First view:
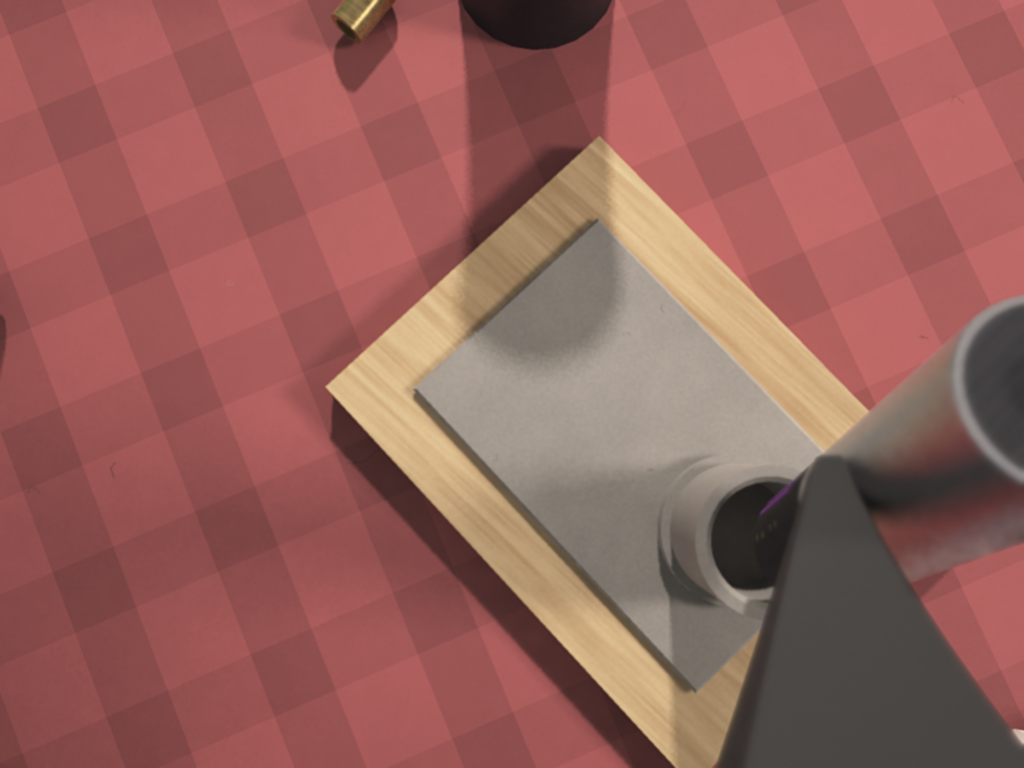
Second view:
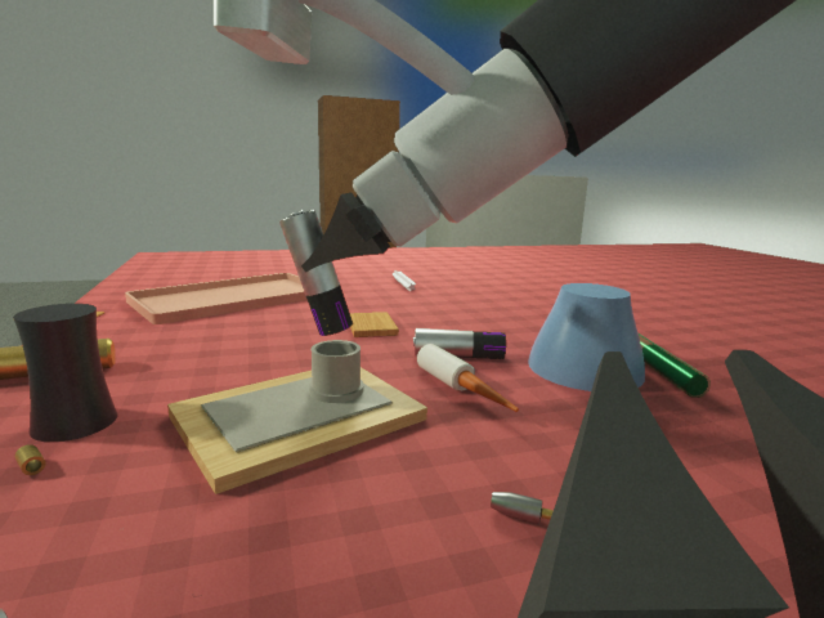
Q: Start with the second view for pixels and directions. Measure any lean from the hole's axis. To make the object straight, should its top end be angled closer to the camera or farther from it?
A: It should be angled closer to the camera.
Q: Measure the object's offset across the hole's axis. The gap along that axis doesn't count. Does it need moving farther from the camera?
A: No.
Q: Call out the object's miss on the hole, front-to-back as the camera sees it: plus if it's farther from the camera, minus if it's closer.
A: +3.7 mm
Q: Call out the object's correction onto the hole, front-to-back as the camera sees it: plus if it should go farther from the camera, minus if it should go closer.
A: -3.7 mm
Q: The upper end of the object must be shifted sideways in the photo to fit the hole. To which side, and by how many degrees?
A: Right, 18°
